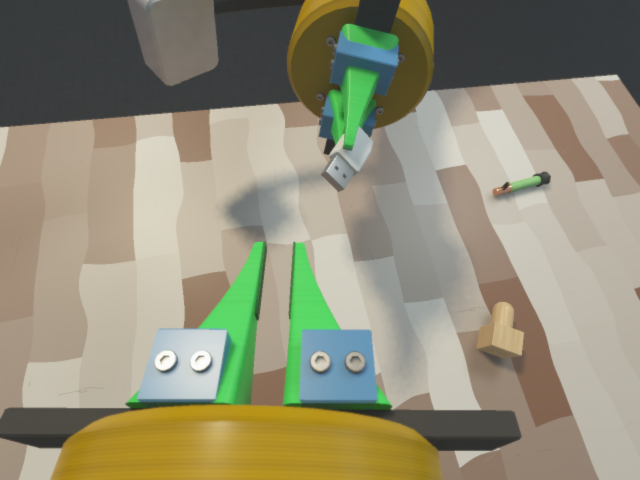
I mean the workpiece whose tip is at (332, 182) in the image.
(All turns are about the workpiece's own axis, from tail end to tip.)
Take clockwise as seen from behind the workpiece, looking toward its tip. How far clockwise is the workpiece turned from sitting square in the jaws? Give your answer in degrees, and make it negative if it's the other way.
-29
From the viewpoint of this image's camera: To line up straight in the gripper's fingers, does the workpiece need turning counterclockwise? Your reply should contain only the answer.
yes
